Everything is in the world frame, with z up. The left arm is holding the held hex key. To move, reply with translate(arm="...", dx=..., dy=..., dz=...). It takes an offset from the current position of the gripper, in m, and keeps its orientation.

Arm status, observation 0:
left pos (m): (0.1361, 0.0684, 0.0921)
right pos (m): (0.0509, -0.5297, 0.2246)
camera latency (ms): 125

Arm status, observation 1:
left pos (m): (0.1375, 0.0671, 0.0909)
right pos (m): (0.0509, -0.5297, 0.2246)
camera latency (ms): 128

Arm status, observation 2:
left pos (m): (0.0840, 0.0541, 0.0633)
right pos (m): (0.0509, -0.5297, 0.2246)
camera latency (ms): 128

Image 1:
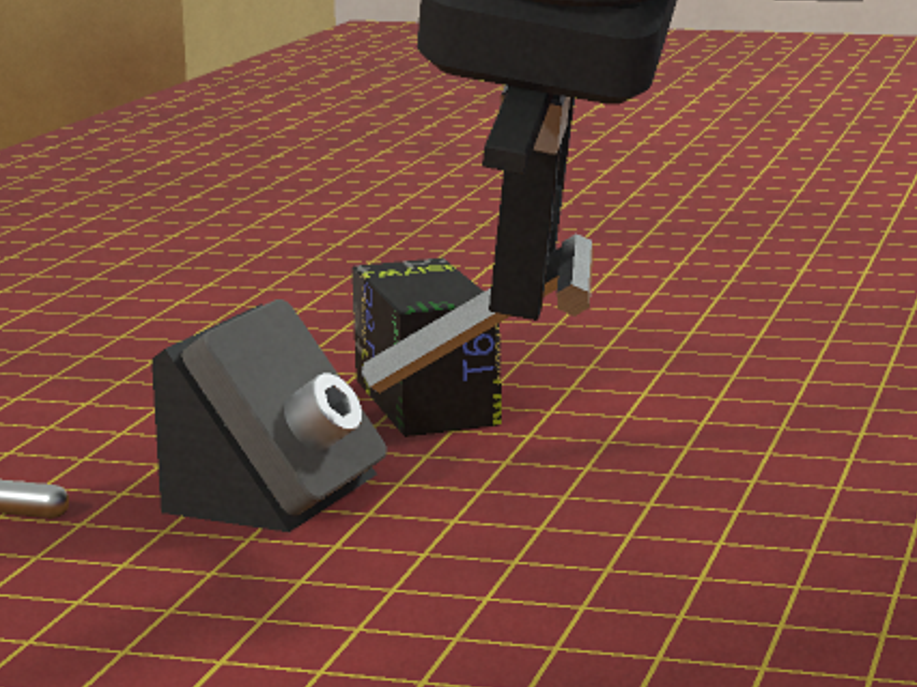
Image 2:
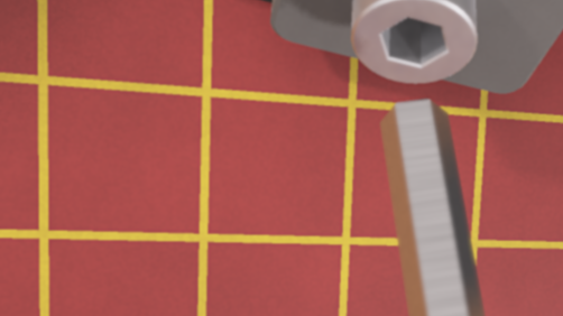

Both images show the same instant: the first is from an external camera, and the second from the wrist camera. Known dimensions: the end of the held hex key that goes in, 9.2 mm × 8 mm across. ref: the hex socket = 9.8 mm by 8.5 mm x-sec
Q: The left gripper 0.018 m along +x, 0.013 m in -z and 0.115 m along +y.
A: translate(arm="left", dx=0.0180, dy=0.1150, dz=-0.0130)

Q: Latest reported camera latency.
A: 128 ms

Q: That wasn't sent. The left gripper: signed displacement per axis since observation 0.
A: (-0.0521, -0.0143, -0.0288)
